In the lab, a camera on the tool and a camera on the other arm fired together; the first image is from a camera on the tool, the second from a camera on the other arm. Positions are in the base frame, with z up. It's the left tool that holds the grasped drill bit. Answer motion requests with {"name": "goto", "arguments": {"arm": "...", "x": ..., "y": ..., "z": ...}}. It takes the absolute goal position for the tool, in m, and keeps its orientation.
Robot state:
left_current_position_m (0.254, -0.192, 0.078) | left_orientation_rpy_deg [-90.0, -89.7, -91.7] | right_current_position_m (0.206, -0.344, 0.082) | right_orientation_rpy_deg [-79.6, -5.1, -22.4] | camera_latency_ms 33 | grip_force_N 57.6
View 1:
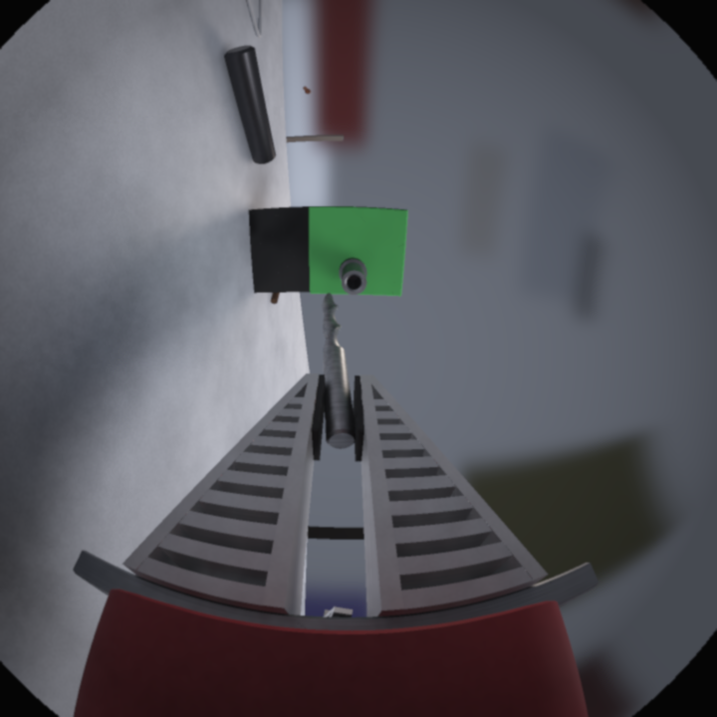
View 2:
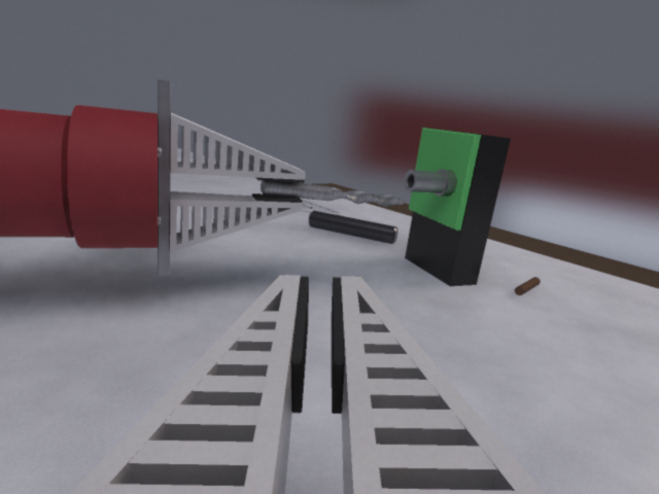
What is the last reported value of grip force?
57.6 N
